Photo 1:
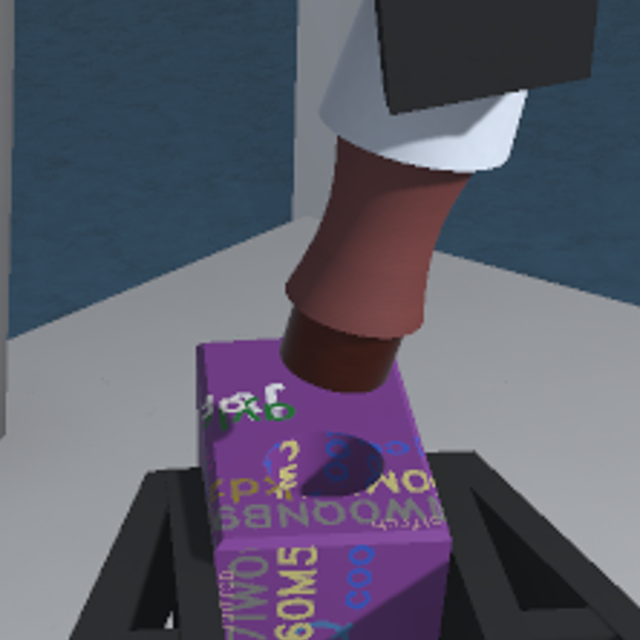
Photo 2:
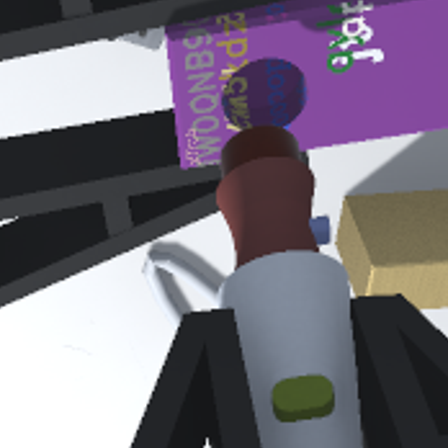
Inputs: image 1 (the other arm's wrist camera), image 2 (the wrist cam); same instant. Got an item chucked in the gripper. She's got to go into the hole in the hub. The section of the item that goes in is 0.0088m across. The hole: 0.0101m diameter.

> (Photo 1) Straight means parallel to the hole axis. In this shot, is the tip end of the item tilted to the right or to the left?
It's tilted to the left.
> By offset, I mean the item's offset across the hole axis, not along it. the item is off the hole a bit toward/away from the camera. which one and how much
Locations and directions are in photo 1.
toward, 1.8 mm
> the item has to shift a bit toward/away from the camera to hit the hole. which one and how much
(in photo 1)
away, 1.8 mm
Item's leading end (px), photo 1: (332, 365)
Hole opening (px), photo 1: (323, 463)
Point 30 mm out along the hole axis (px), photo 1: (343, 118)
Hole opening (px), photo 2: (264, 96)
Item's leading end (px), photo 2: (258, 151)
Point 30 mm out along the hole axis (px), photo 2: (297, 259)
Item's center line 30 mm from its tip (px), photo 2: (297, 378)
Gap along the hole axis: 10.7 mm
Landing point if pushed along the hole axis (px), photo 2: (249, 98)
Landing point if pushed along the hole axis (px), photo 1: (325, 476)
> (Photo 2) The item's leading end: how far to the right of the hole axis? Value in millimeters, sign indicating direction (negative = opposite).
-1.8
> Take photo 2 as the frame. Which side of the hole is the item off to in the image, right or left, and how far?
Left, 1.8 mm
